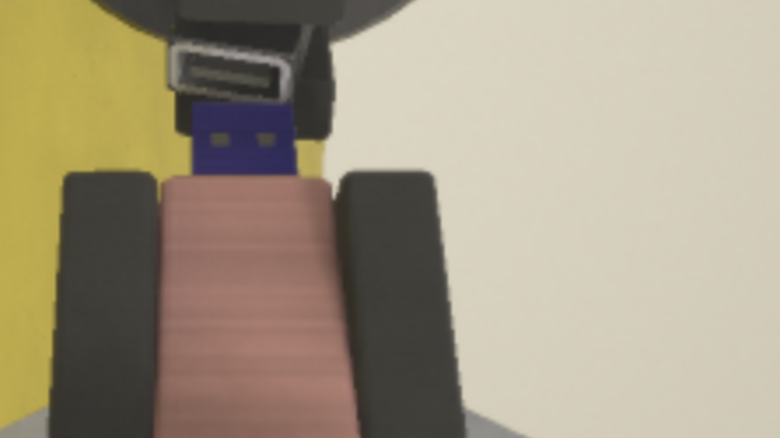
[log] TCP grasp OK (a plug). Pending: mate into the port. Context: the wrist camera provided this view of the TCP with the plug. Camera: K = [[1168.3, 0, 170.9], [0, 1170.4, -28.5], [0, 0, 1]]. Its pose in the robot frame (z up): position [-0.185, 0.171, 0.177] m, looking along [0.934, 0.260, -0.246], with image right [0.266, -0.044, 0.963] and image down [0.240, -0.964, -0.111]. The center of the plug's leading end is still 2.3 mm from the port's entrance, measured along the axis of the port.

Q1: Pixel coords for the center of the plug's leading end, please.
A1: (240,113)

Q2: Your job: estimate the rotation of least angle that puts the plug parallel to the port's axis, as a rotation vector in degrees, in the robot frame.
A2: [8, -7, -14]

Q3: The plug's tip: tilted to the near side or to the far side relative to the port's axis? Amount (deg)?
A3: 9 deg to the near side

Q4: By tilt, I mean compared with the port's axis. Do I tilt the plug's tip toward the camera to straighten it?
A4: No.

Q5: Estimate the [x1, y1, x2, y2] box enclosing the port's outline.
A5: [176, 49, 281, 100]

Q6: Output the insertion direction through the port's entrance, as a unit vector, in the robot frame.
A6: [0.72, 0.69, 0.09]

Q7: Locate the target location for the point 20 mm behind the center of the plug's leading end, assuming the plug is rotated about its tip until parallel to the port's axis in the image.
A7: (203,229)

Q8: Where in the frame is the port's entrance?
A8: (228,74)

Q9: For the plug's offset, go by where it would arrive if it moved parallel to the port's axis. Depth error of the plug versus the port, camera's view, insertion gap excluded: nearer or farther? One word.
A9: farther

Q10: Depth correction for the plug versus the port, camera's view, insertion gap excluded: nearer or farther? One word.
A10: nearer

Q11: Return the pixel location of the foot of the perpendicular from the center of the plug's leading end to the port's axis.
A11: (224,86)

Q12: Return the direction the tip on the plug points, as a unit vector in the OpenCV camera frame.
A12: [0.01, -0.68, 0.73]

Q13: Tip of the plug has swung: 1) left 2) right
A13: 1

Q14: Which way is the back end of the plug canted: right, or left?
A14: It's canted right.

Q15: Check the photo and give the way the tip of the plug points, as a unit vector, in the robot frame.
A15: [0.52, 0.85, -0.09]

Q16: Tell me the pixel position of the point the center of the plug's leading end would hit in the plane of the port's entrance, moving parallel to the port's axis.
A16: (244,101)

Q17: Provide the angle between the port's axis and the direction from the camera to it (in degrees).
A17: 37

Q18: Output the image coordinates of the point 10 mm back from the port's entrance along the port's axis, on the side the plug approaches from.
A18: (210,126)

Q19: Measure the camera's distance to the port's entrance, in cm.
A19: 14.0 cm

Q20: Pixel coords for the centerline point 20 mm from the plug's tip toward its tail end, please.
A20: (247,258)

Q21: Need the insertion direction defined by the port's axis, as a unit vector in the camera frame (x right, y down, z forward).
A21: [0.24, -0.50, 0.83]
